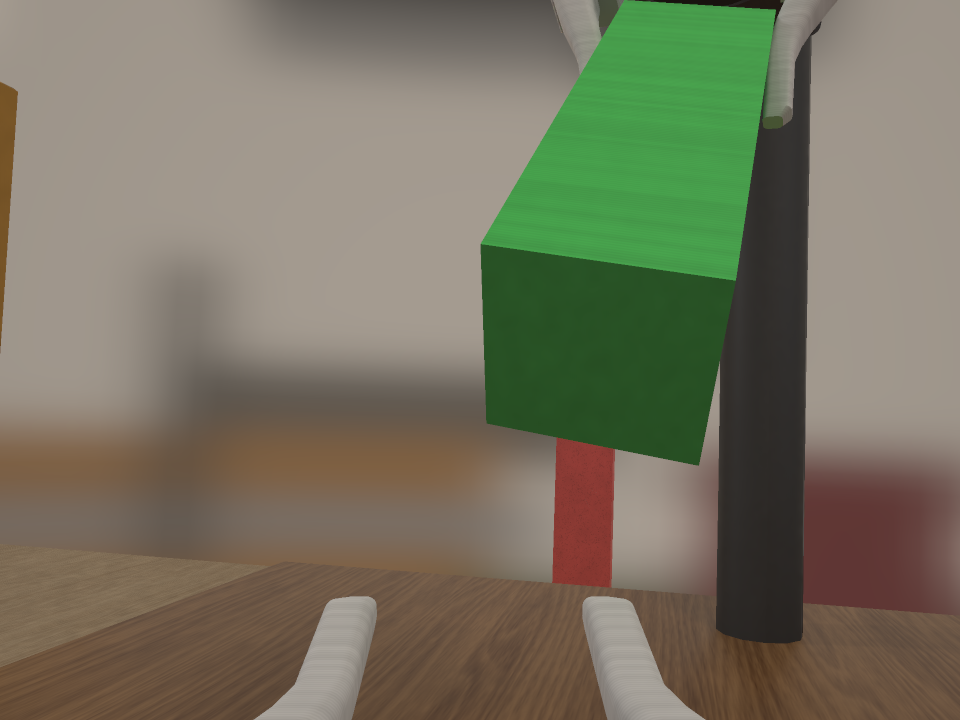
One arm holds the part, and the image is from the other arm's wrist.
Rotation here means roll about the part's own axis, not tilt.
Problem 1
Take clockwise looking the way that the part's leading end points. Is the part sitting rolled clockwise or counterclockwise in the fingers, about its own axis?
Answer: counterclockwise

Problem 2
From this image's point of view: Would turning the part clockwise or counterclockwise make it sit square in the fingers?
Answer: counterclockwise
